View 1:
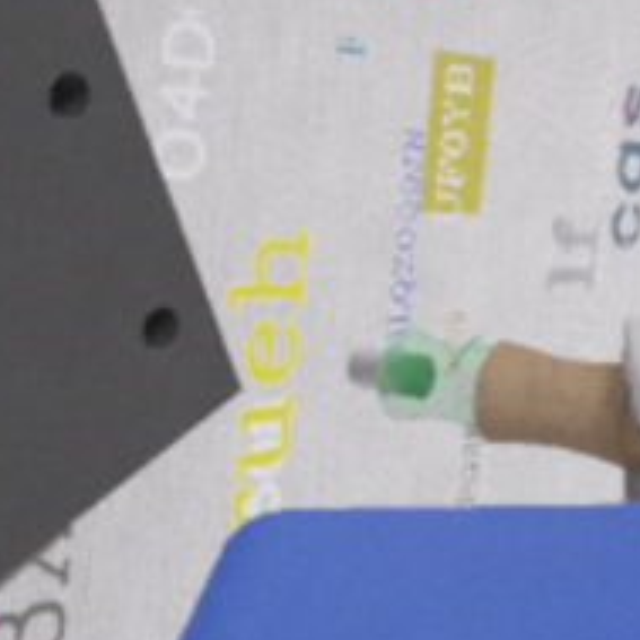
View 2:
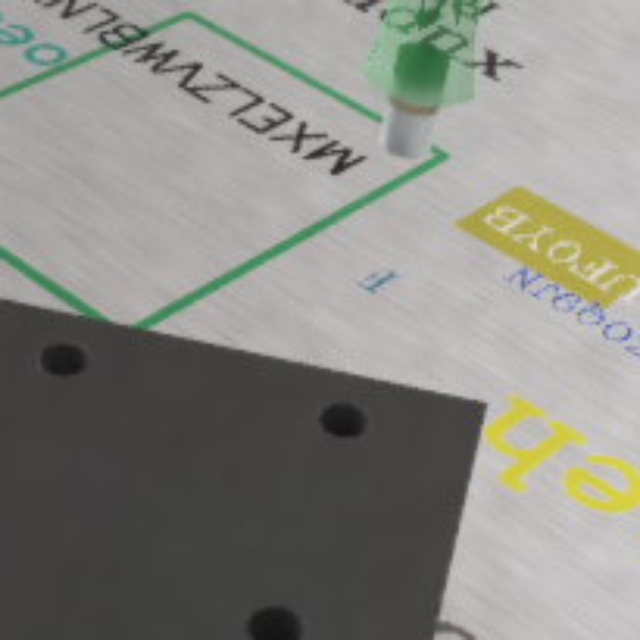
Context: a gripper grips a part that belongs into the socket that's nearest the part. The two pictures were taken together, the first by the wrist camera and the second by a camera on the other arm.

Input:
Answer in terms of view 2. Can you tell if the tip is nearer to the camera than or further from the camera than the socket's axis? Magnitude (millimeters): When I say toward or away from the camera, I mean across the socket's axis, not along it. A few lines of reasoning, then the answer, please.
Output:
View 2: tip at [404, 147], socket at [344, 419]
View 1: tip at [359, 365], socket at [161, 329]
Let g be the gap along the axis, d the offset away from view 2's camera, and s the offset to the right in view 2
s ≈ 2.5 mm
In view 2 it looks 30.4 mm out along the axis: 0.77 g + 0.64 d - 0.01 s = 30.4
In view 1 it looks -2.0 mm across the axis (down is positive): -0.77 d + 0.64 s = -2.0
Solving: g = 35.6 mm, d = 4.7 mm
Answer: 4.7 mm further
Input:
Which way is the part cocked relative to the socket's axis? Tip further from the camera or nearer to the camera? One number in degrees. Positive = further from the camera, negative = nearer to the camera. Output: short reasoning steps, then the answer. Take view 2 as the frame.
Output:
Tip at [404, 147]
10 mm back along its center line: [423, 57]
If it were straight, that would be at [417, 61]
The difference has a component of 6.0 px further from the camera
At about 4.67 px/mm, that's 6.0 / 4.67 = 1.3 mm
Its tail end leans asin(1.3 / 10) = 7° that way, so its tip points nearer to the camera
Answer: -7
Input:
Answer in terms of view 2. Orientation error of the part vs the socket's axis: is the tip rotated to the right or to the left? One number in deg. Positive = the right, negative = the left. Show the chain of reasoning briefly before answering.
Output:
Tip at [404, 147]
10 mm back along its center line: [423, 57]
If it were straight, that would be at [417, 61]
The difference has a component of 6.0 px to the right
At about 9.35 px/mm, that's 6.0 / 9.35 = 0.6 mm
Its tail end leans asin(0.6 / 10) = 3° that way, so its tip points to the left
Answer: -3
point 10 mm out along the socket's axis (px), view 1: [205, 341]
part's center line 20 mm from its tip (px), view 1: [486, 389]
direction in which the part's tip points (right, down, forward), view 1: [-0.86, -0.09, 0.51]
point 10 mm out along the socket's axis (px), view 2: [353, 356]
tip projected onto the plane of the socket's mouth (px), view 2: [366, 399]
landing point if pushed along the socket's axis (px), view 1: [190, 322]
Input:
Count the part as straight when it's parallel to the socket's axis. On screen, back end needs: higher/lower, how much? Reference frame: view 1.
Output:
Lower, 3°
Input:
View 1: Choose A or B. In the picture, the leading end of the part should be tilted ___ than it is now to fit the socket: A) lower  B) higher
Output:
B
